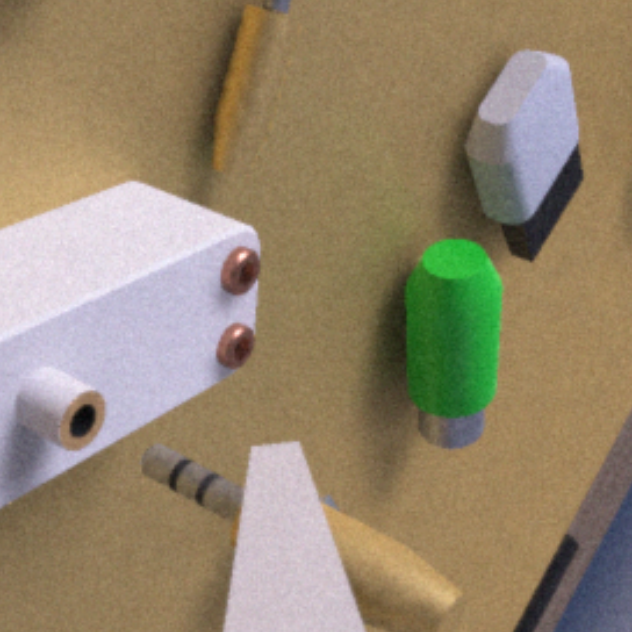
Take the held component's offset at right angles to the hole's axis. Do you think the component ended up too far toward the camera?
Yes
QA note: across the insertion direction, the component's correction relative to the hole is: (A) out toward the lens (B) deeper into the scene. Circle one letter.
B
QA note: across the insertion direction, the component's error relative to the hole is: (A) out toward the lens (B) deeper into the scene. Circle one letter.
A
